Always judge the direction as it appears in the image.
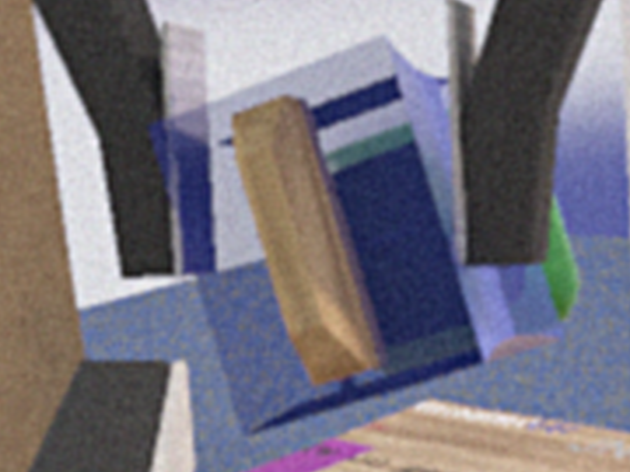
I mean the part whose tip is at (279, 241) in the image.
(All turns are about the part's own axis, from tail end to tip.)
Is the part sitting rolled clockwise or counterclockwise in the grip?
counterclockwise
